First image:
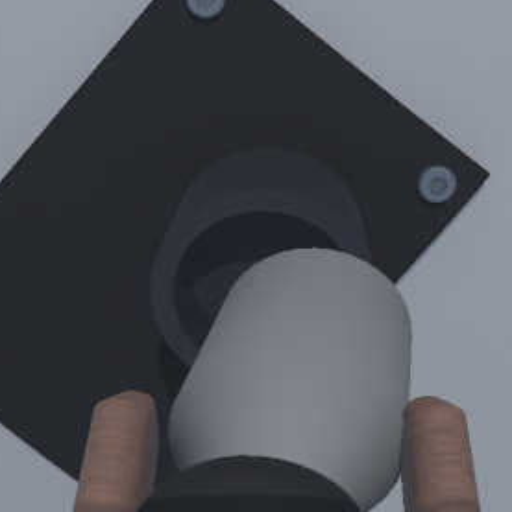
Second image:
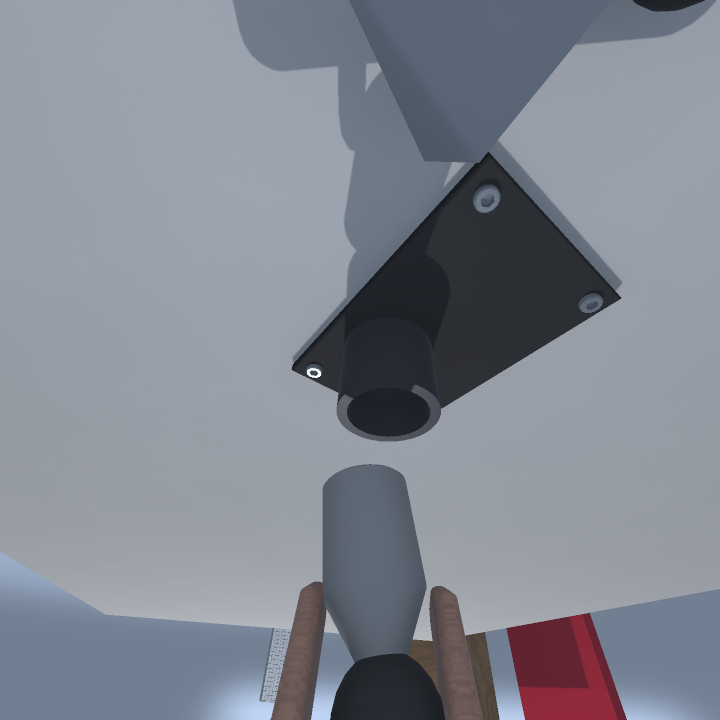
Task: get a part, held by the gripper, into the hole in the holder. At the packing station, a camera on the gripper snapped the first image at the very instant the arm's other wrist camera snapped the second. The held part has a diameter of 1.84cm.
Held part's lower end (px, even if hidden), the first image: [315, 330]
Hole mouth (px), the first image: [263, 295]
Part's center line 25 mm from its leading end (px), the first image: [276, 480]
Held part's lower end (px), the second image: [364, 486]
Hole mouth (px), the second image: [388, 414]
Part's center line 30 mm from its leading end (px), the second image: [382, 669]
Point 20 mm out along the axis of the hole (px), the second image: [389, 494]
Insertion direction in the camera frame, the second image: [0.03, -0.71, 0.70]
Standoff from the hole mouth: 1.7 cm
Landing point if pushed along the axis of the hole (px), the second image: [366, 420]
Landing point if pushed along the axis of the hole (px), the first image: [311, 272]

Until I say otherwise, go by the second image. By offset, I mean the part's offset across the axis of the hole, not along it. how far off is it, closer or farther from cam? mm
farther, 3 mm

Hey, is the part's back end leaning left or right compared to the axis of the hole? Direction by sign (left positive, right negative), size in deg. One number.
-8

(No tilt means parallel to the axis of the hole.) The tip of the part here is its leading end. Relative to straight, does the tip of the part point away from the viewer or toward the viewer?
away

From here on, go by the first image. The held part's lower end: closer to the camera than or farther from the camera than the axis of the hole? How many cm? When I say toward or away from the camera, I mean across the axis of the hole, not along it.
Closer, 0.3 cm

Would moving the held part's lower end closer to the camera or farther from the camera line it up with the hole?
Farther
